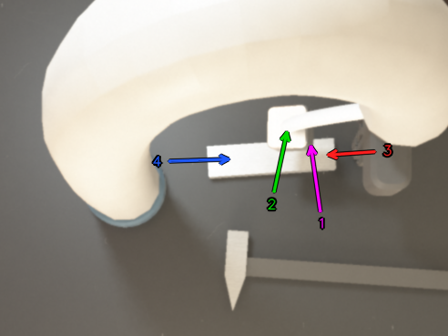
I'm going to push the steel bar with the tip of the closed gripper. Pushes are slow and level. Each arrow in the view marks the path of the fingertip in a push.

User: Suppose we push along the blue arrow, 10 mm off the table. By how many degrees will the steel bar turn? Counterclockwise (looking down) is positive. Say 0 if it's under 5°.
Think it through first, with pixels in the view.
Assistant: The push goes from (169, 161) to (228, 159).
In the view, it goes mostly right.
The center of mass is at (271, 158).
The push's line passes through the center of mass.
Pushing right, through the center of mass, slides it with almost no turn.
Answer: 0
